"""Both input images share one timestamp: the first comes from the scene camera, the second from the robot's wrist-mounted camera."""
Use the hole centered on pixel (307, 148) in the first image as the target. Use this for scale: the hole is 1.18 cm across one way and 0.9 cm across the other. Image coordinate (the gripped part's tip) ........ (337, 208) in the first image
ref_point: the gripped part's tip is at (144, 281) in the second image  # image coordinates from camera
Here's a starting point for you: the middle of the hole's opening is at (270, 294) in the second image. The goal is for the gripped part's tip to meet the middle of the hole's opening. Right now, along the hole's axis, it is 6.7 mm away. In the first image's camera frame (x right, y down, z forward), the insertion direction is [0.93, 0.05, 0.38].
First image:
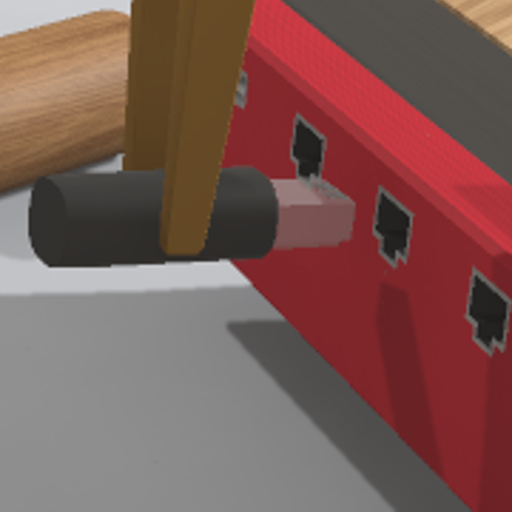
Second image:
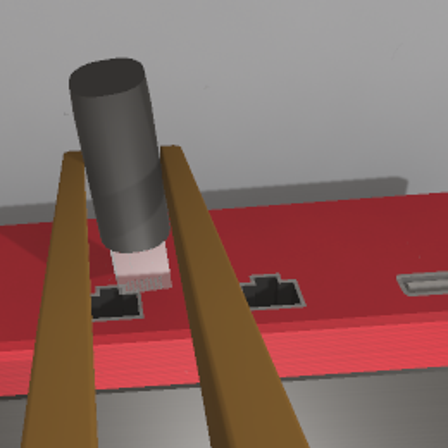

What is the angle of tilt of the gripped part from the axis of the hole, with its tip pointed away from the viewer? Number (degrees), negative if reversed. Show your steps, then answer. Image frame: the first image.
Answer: Tip at (337, 208)
50 mm back along its center line: (64, 221)
If it were straight, that would be at (52, 212)
The difference has a component of 10.3 px toward the viewer
At about 2.15 px/mm, that's 10.3 / 2.15 = 4.8 mm
Its rear end leans asin(4.8 / 50) = 6° that way, so its tip points away from the viewer
=> +6
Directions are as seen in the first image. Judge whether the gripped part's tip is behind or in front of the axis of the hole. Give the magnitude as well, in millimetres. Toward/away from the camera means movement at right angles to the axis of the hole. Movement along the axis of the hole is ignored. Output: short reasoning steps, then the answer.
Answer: The first image: tip at (337, 208), hole at (307, 148)
The second image: tip at (144, 281), hole at (270, 294)
Let g be the gap along the axis, d the offset away from the first image's camera, and s the offset downward in the first image
s ≈ 10.2 mm
In the first image it looks -4.7 mm out along the axis: 0.91 g + 0.41 d = -4.7
In the second image it looks -27.1 mm across the axis (right is positive): 0.8 d - 0.61 s = -27.1
Solving: g = 6.6 mm, d = -26.1 mm
=> In front, 26.1 mm
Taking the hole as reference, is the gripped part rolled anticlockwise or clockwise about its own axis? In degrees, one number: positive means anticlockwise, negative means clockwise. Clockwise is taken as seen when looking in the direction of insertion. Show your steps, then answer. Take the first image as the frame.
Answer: Across its tip, its midline runs from (333, 233) to (340, 183)
Matched to the hole, that would run from (333, 233) to (340, 183)
So it's rolled about 0°
=> 0
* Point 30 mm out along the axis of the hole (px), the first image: (147, 149)
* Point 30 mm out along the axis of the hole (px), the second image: (278, 189)
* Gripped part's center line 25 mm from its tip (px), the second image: (128, 194)
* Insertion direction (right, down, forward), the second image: [0.09, 0.85, 0.53]
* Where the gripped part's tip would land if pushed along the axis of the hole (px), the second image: (145, 303)
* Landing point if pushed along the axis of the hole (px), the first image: (373, 208)
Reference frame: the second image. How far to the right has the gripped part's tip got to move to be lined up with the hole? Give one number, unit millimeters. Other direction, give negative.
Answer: +27.8
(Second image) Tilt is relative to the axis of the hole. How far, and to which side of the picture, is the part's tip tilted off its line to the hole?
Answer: 6° to the right
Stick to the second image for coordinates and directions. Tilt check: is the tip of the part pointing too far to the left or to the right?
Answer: right
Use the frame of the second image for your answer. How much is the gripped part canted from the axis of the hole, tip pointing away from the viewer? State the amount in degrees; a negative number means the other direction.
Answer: +2
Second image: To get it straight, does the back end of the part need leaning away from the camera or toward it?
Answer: Away from the camera
